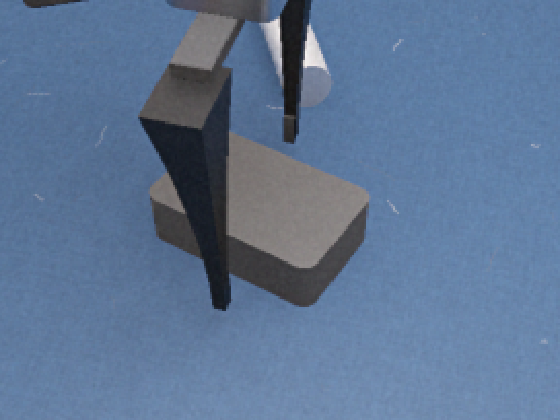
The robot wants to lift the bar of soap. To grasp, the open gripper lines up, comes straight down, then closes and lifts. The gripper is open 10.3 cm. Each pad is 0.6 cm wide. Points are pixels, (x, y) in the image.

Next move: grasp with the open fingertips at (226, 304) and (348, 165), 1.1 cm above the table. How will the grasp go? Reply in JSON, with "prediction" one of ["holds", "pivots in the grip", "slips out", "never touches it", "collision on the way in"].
{"prediction": "holds"}
